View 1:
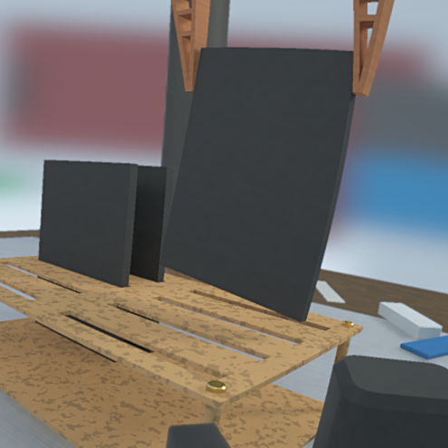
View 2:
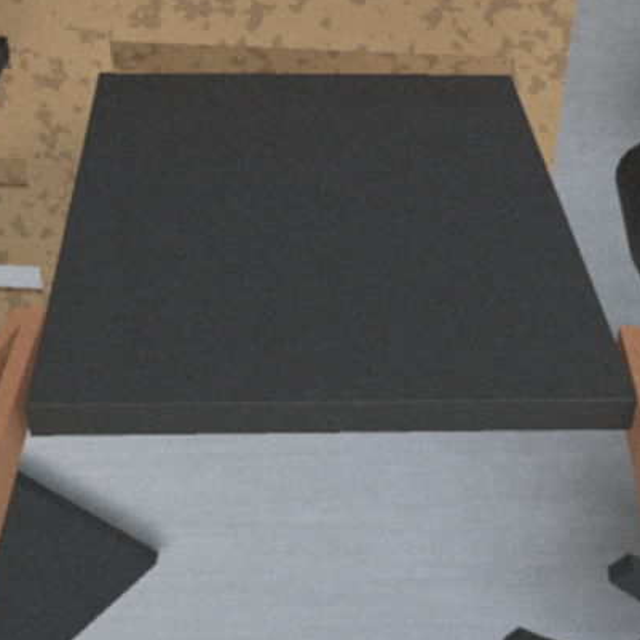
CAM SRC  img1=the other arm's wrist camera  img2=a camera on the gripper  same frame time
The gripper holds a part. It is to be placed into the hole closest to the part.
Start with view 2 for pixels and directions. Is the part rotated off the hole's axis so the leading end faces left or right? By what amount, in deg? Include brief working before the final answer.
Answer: Leading end at (306, 85)
50 mm back along its center line: (318, 228)
If it were straight, that would be at (281, 248)
The difference has a component of 33.5 px right
At about 7.05 px/mm, that's 33.5 / 7.05 = 4.8 mm
Its tail end leans asin(4.8 / 50) = 6° that way, so its leading end points left
Answer: left, 6°
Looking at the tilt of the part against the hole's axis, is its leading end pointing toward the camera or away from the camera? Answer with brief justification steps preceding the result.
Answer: If it were straight, the part would be seen about 27° from end-on
It's seen about 23° from end-on
Its tail end leans 27 - 23 = 4° toward the camera, so its leading end points away from the camera
Answer: away
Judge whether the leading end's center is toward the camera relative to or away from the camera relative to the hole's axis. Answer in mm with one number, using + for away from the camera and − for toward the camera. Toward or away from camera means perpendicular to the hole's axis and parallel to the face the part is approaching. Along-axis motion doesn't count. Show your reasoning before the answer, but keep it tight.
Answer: View 2: leading end at (306, 85), hole at (310, 66)
View 1: leading end at (226, 290), hole at (220, 317)
Let g be the gap along the axis, d the offset away from view 2's camera, and s the offset to the right in view 2
s ≈ -0.3 mm
In view 2 it looks 3.2 mm out along the axis: 0.45 g + 0.9 d = 3.2
In view 1 it looks 10.6 mm out along the axis: 0.96 g - 0.2 d - 0.18 s = 10.6
Solving: g = 10.6 mm, d = -1.8 mm
Answer: -1.8
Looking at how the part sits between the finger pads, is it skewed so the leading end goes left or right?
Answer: left
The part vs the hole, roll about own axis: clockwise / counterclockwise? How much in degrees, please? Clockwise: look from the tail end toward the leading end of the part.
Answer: 0°
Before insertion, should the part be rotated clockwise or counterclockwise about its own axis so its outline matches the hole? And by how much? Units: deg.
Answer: 0°
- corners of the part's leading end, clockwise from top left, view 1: (159, 264), (166, 264), (306, 321), (300, 322)
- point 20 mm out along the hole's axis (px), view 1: (227, 266)
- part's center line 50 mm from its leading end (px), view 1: (255, 162)
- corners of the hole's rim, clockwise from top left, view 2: (109, 41), (514, 58), (511, 91), (112, 74)
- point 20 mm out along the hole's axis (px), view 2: (302, 121)
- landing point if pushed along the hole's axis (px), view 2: (310, 57)
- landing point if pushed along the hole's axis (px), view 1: (223, 316)
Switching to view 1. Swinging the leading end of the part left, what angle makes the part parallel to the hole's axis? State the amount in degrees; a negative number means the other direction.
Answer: -7
